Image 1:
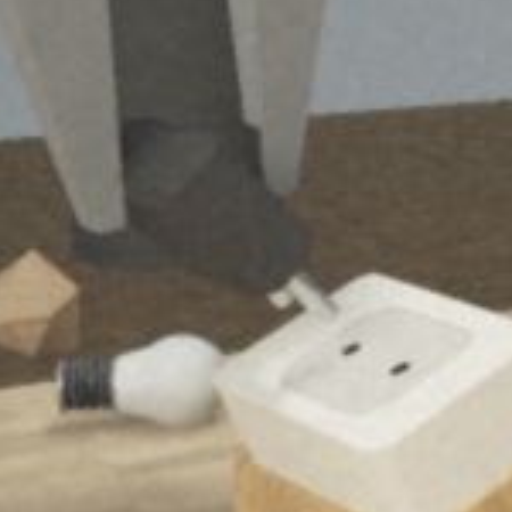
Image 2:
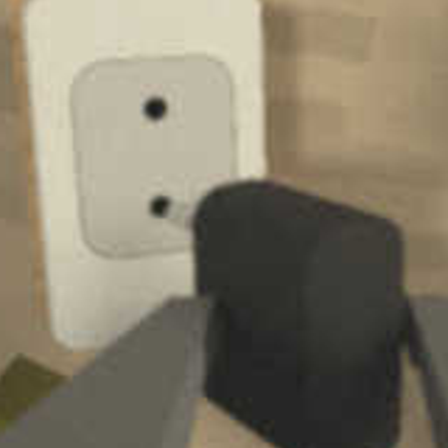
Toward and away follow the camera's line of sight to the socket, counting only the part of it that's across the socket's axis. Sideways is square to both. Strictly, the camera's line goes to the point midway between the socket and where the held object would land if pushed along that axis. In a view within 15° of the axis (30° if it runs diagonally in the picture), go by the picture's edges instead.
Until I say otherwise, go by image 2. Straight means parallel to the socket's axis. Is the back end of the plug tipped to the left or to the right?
right
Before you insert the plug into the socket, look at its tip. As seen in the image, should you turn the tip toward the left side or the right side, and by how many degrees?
The right side, 20 degrees
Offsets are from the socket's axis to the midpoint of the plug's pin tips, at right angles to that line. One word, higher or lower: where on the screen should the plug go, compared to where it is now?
higher
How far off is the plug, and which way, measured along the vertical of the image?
17.6 mm toward the bottom
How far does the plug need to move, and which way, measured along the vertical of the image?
17.6 mm toward the top
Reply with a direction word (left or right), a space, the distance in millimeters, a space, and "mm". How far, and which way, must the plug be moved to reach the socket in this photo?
left 1.5 mm
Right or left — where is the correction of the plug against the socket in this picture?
Left
